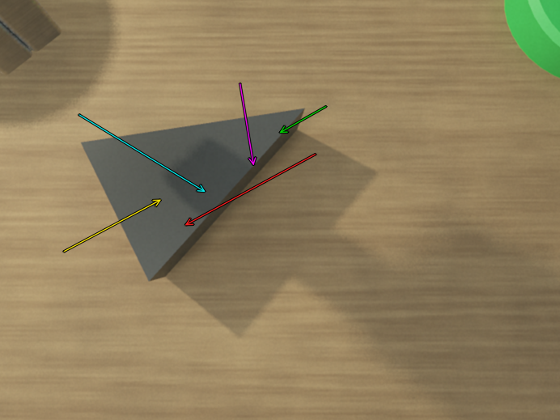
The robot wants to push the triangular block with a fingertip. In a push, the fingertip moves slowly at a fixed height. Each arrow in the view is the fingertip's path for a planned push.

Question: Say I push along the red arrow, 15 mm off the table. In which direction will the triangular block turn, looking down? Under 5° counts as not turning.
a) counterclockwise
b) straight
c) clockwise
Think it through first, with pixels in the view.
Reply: The push goes from (315, 154) to (186, 224).
In the view, it goes mostly left.
The center of mass is at (185, 181).
The push's line passes below the center of mass.
Pushing left, below the center of mass, turns it clockwise.
Answer: c
